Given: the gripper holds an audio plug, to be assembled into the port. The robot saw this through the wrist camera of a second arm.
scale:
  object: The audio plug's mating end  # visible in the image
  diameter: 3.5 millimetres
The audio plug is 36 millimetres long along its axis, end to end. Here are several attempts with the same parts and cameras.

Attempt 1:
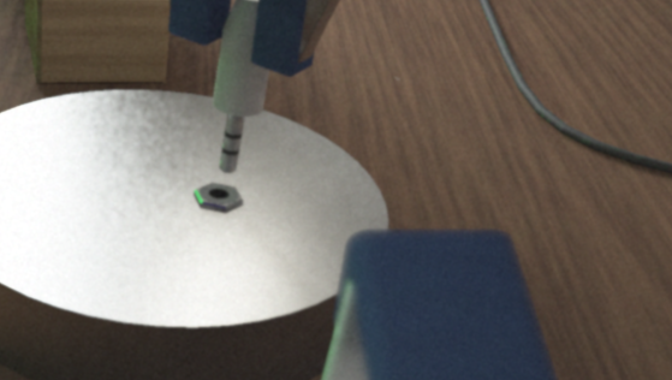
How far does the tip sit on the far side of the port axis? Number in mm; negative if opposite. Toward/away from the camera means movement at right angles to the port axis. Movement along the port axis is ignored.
+2.4
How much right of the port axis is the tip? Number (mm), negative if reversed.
+1.1
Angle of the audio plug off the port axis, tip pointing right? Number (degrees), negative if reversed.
-2
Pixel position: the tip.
(227, 170)
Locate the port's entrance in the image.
(218, 193)
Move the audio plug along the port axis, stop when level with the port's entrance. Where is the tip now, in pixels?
(225, 188)

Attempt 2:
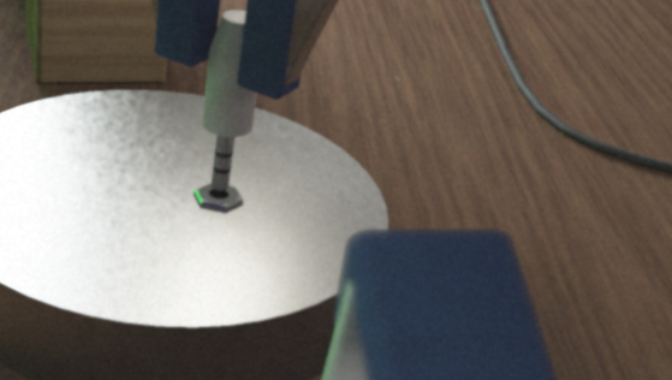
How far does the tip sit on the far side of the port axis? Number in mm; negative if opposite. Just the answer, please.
0.0
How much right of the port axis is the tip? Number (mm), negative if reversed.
0.0
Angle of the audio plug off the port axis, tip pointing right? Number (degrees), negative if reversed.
0
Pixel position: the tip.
(219, 188)
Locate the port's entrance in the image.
(218, 193)
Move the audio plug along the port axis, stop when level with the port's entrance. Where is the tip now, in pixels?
(218, 193)

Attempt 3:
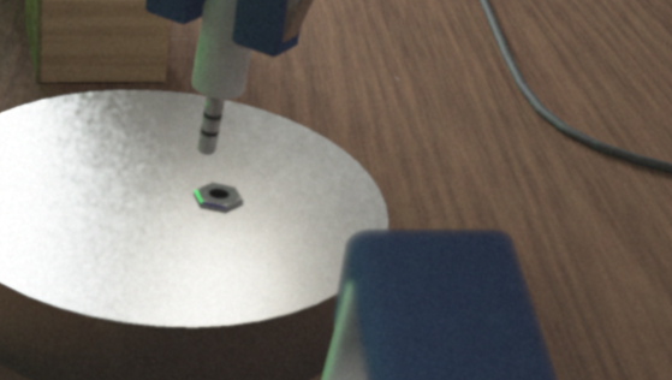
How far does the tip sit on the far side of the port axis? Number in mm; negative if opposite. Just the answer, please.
-5.1
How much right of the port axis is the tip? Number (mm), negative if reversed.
-3.4
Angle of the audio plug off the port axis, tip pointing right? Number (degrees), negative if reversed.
-3
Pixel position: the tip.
(206, 151)
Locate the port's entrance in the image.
(218, 193)
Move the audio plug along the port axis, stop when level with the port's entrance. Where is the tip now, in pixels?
(200, 204)

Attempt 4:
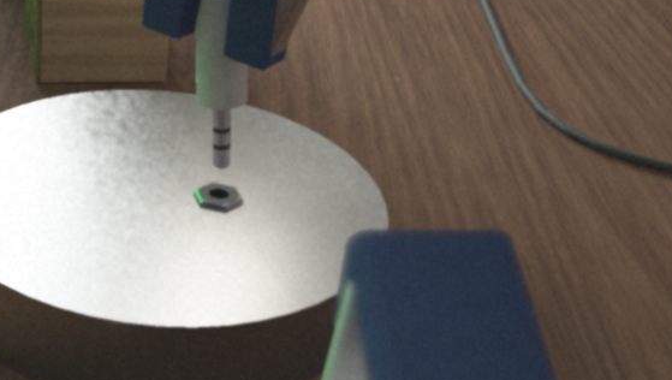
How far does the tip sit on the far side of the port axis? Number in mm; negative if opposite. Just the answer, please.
+2.6
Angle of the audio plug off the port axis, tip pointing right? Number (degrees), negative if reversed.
+6
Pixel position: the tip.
(221, 166)
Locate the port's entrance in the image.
(218, 193)
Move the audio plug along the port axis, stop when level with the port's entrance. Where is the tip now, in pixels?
(219, 187)

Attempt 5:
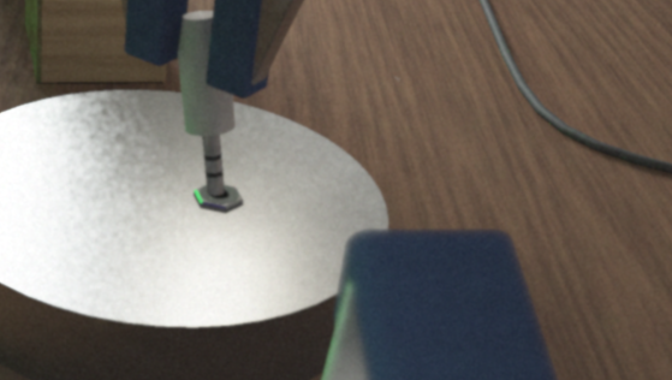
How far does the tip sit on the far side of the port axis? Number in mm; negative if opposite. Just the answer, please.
-0.9
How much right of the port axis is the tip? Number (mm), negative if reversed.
-0.5
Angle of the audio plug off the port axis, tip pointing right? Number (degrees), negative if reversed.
+11
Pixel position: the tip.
(216, 194)
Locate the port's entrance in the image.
(218, 193)
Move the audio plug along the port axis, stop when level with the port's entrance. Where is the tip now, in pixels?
(215, 195)

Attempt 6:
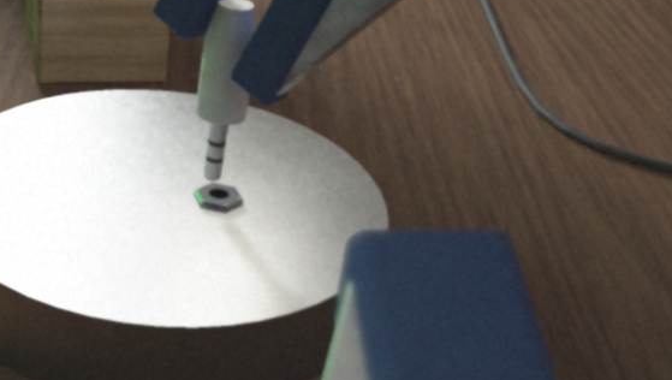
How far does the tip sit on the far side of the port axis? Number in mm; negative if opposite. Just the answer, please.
+0.1
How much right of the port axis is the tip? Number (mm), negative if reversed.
-1.7
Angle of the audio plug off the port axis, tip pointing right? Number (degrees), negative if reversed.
-1
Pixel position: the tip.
(211, 178)
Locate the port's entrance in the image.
(218, 193)
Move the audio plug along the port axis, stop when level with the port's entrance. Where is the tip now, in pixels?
(210, 192)

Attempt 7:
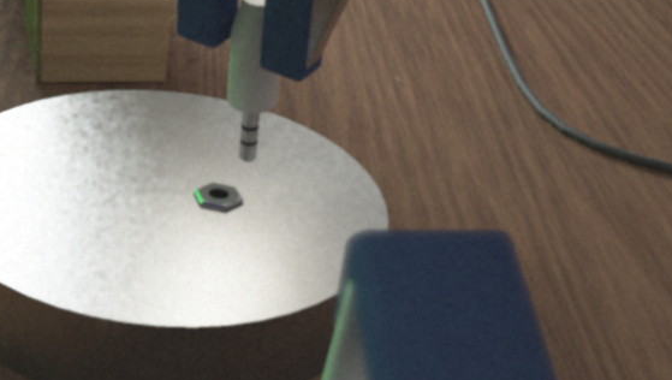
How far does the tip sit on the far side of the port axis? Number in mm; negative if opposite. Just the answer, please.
+7.9
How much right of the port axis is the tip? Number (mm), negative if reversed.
+4.8
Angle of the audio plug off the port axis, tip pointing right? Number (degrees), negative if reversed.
+3
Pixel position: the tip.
(247, 158)
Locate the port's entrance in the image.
(218, 193)
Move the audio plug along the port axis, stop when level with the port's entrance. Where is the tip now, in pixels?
(244, 177)

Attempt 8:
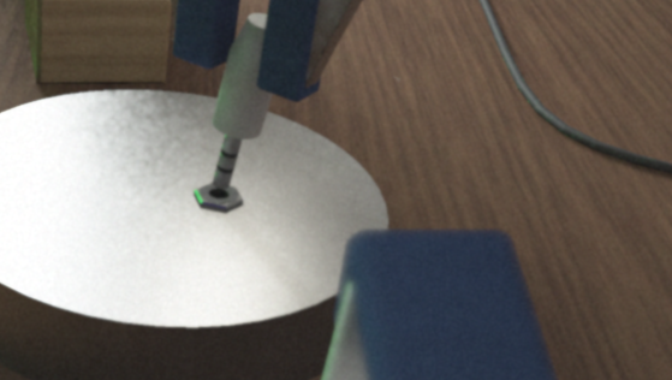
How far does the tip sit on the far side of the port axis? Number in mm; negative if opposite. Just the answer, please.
+0.1
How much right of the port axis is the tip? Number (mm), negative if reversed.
+0.1
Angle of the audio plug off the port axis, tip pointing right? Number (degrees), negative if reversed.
-7
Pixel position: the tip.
(220, 186)
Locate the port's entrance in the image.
(218, 193)
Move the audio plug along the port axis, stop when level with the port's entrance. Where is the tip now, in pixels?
(219, 193)
